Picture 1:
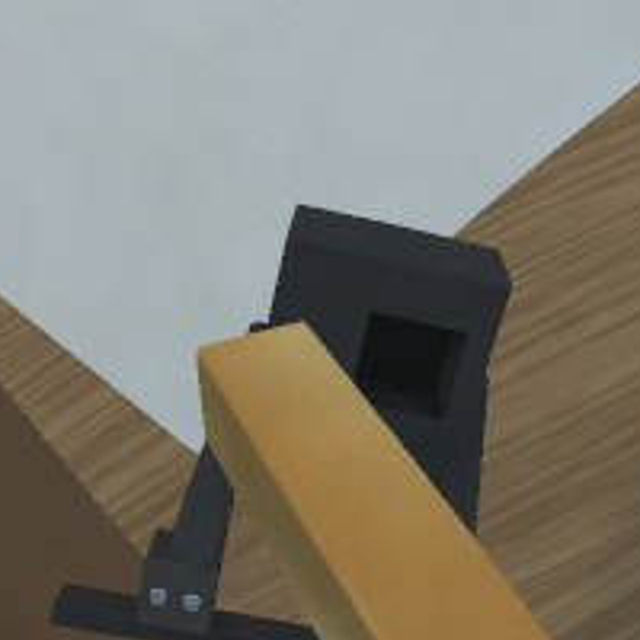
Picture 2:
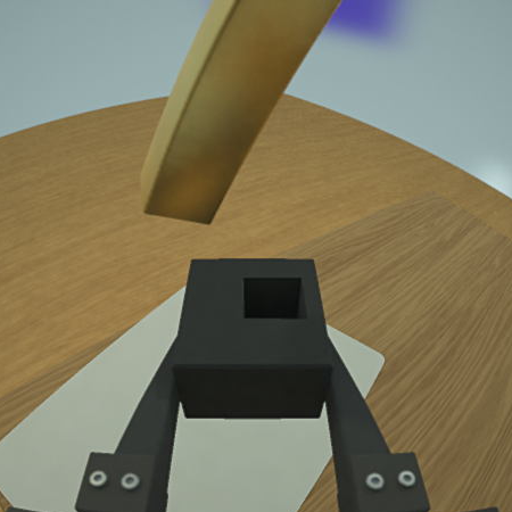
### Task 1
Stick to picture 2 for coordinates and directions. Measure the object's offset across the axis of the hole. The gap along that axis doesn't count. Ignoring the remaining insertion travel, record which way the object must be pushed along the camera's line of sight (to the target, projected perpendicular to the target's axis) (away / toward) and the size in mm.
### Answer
Toward, 6.6 mm
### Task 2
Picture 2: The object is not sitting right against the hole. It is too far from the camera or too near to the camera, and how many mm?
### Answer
Too far from the camera, by 6.6 mm.
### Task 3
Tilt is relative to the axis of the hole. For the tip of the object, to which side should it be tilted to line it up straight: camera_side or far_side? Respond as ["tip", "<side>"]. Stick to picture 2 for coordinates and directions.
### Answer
["tip", "camera_side"]
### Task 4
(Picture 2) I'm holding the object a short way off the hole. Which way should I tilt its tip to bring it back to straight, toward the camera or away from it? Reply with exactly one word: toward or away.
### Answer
toward
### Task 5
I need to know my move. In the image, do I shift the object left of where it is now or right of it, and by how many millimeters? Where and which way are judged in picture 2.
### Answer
Right of it, 28.6 mm
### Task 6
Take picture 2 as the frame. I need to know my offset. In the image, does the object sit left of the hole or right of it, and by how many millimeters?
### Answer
Left of it, 28.6 mm
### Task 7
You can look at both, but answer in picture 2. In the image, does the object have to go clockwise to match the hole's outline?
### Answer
Yes.
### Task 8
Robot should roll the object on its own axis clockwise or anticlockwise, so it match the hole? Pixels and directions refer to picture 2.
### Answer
clockwise
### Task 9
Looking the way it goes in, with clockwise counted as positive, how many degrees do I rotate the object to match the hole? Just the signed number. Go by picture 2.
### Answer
+15
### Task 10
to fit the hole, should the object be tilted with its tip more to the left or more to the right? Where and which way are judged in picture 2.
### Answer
right
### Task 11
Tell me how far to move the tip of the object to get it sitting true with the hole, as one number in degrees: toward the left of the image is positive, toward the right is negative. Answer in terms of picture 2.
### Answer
-25°
